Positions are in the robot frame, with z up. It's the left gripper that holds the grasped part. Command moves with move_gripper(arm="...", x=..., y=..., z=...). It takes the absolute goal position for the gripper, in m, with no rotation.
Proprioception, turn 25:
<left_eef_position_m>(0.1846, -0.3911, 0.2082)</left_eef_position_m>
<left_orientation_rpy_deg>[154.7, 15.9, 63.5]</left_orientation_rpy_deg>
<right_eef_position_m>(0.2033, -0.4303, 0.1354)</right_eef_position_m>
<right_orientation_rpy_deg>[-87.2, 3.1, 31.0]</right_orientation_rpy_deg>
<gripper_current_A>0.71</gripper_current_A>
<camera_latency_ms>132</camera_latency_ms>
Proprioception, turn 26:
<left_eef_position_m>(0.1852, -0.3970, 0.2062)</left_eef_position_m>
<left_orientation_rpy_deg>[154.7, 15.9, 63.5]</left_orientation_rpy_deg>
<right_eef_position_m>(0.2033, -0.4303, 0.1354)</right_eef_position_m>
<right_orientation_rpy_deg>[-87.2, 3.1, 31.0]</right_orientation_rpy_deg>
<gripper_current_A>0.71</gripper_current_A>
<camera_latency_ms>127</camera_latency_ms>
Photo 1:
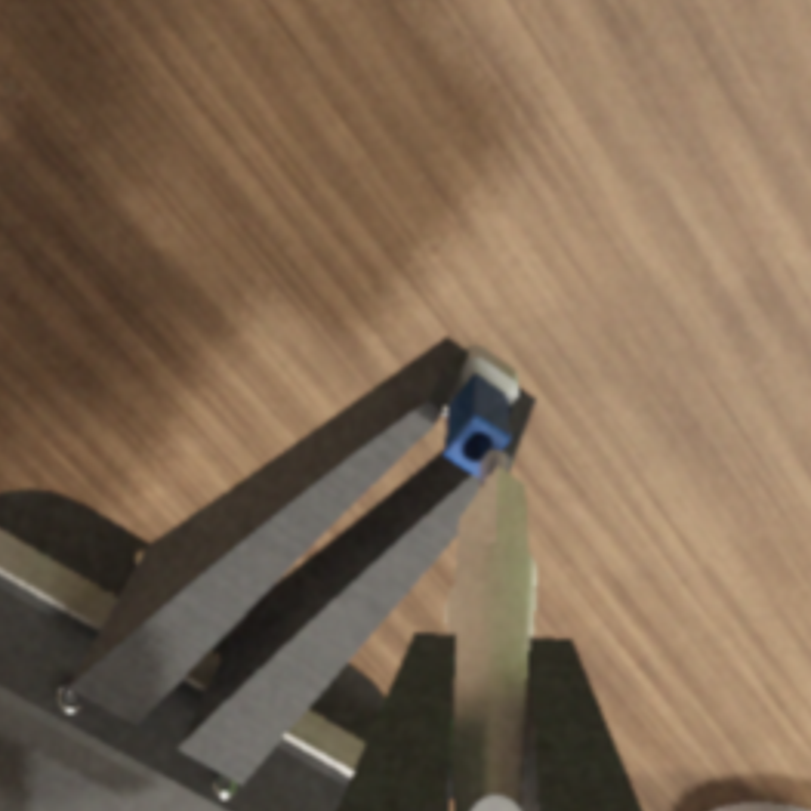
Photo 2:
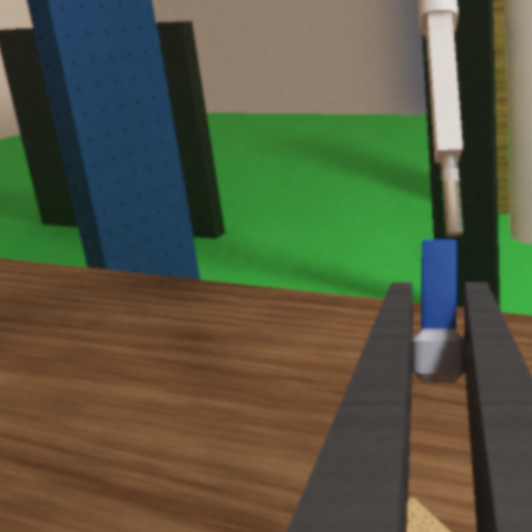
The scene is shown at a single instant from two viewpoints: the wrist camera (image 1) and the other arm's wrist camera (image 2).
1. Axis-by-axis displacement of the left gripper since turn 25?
(0.0006, -0.0059, -0.0020)

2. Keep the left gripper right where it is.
move_gripper(arm="left", x=0.1852, y=-0.3970, z=0.2062)
